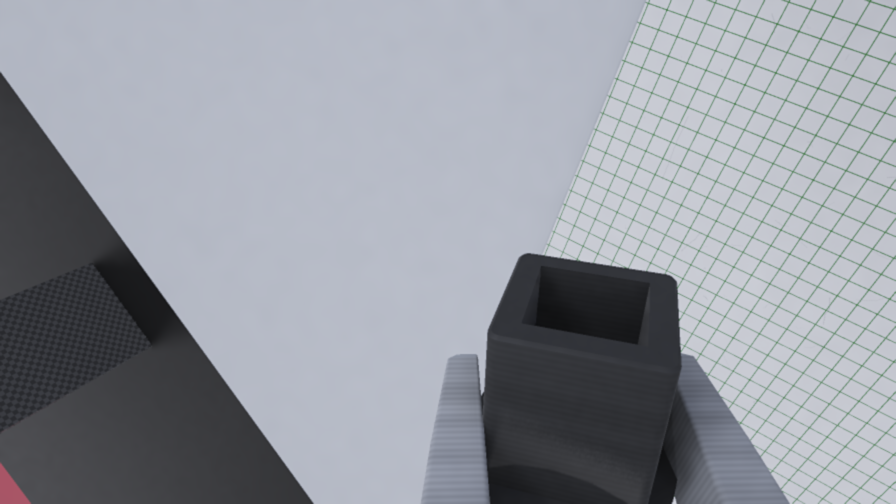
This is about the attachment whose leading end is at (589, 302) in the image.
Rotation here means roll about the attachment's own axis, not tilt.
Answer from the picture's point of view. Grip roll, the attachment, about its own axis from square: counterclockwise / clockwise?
Clockwise
